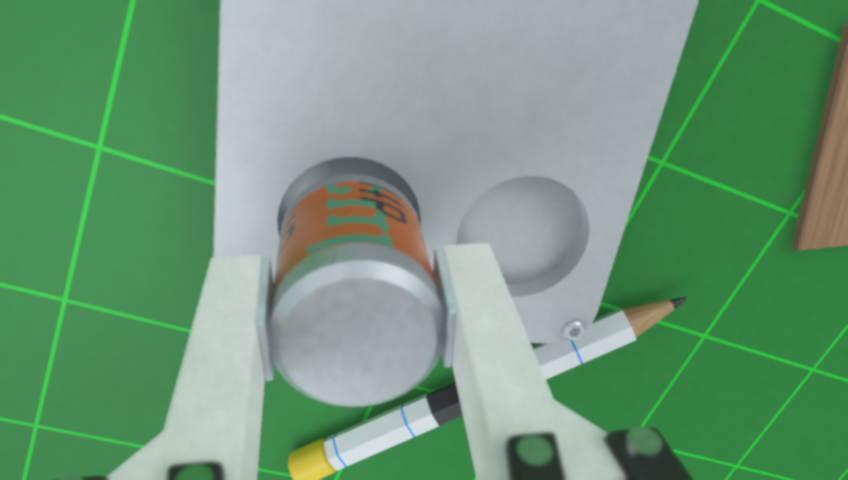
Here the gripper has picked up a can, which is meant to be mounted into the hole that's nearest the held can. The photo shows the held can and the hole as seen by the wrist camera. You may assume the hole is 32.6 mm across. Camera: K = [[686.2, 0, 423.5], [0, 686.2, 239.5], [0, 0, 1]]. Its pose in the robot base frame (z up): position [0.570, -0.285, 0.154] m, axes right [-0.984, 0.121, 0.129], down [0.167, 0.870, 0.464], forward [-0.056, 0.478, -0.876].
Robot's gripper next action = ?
It's lined up and straight, so push it straight in.
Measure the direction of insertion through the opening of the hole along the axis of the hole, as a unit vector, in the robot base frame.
[0.00, 0.00, -1.00]
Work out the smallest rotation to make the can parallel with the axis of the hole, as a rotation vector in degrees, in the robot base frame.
[0, 0, 0]
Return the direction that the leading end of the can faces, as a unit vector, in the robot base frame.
[0.00, 0.00, -1.00]
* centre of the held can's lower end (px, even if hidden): [351, 234]
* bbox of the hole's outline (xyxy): [277, 156, 420, 285]
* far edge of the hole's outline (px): [354, 285]
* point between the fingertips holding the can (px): [354, 279]
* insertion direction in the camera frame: [-0.13, -0.46, 0.88]
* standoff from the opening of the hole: 5 mm
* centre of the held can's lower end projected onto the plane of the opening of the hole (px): [350, 224]
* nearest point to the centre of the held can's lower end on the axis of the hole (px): [350, 234]
